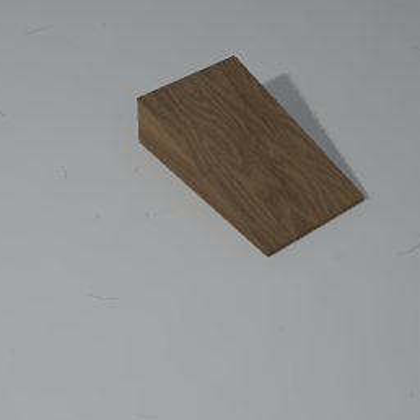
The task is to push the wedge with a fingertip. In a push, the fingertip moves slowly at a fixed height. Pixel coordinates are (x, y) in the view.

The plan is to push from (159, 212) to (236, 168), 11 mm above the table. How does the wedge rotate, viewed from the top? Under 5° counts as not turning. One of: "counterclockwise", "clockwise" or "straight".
counterclockwise
